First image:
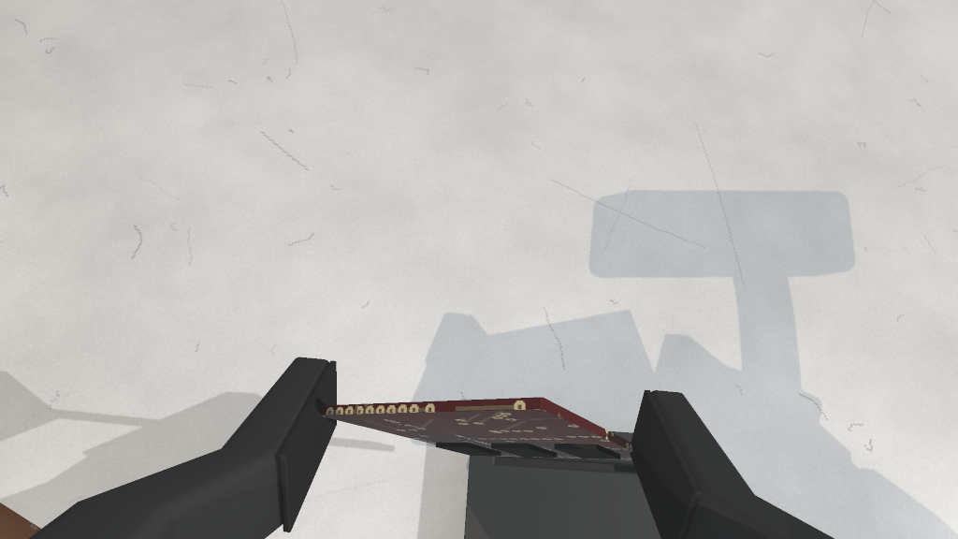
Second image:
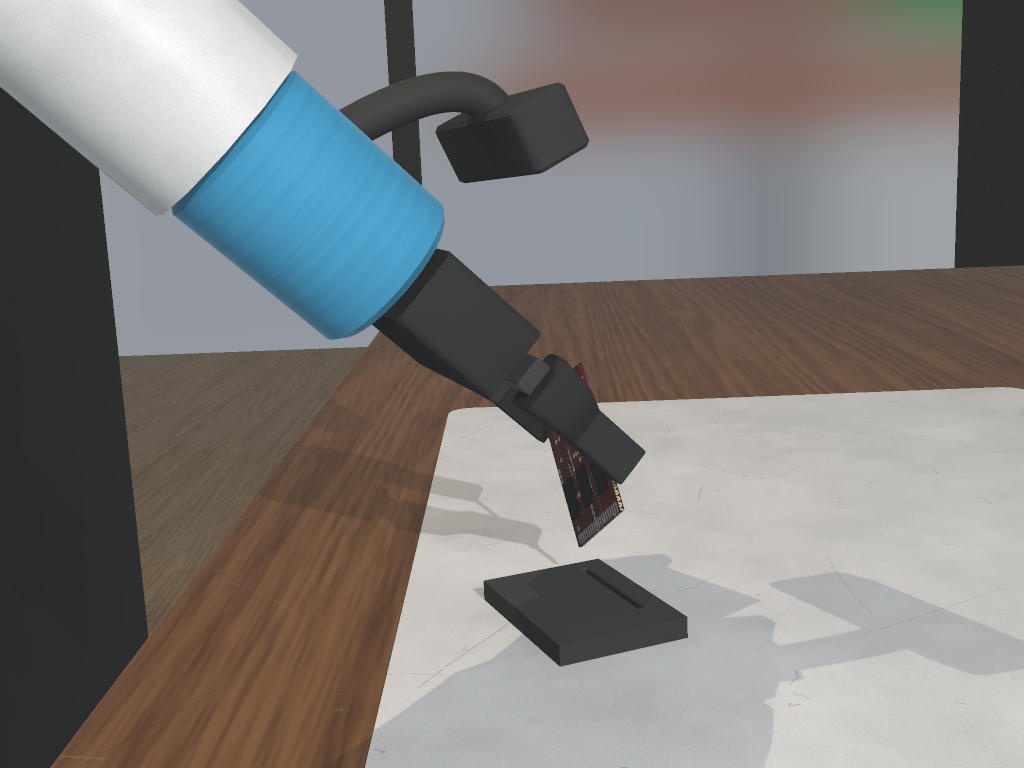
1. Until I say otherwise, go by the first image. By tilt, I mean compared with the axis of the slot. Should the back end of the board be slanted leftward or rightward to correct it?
It should be slanted rightward.

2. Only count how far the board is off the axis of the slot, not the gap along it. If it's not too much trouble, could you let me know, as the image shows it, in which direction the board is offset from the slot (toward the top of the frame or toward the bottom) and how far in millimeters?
Toward the top of the frame, 1 mm

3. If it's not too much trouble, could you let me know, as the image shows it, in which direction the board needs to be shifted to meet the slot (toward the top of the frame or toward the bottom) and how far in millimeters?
Toward the bottom of the frame, 1 mm

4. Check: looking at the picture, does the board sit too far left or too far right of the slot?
Too far left

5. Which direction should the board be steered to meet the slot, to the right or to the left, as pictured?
It should be steered to the right.

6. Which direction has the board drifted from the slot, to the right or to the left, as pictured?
It has drifted to the left.

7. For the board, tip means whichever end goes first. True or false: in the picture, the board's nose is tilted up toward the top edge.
False
